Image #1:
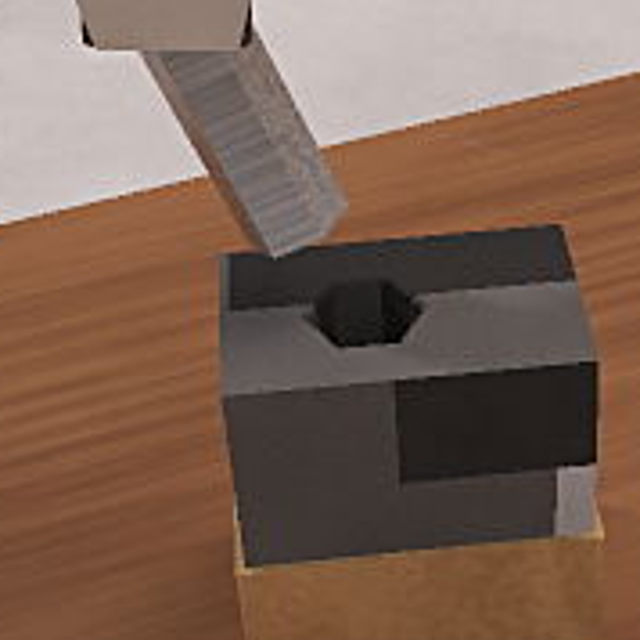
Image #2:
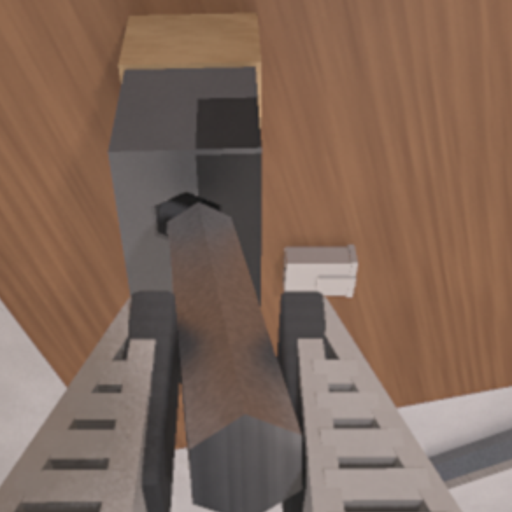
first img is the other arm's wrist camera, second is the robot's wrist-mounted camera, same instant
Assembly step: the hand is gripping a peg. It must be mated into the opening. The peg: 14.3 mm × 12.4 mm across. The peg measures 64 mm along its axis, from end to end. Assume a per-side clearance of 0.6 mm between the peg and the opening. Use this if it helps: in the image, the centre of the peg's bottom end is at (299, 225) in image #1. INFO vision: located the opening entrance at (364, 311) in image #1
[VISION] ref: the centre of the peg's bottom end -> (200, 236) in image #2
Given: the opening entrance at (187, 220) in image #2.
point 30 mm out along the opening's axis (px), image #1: (351, 118)
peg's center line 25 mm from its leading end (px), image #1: (209, 63)
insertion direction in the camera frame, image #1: [0.02, 0.78, 0.62]
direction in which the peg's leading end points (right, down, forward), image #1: [0.39, 0.76, 0.51]
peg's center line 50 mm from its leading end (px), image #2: (231, 393)
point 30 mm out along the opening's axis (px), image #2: (181, 336)
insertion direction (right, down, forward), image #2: [-0.04, -0.59, 0.81]
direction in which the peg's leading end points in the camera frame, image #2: [-0.15, -0.25, 0.96]
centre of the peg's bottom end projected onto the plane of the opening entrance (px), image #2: (201, 193)
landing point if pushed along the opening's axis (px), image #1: (306, 301)

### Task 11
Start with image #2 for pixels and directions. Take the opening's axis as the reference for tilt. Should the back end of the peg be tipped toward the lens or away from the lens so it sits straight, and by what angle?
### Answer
Away from the lens, 22°

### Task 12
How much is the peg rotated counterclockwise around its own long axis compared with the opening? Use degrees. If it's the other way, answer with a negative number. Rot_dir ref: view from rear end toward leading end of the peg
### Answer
-1

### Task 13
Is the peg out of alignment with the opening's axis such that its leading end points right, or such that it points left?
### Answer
left

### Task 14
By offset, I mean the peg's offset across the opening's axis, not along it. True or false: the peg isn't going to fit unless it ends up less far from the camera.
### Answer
False

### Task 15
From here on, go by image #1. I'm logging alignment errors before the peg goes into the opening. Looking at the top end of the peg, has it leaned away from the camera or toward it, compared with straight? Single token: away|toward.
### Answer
away
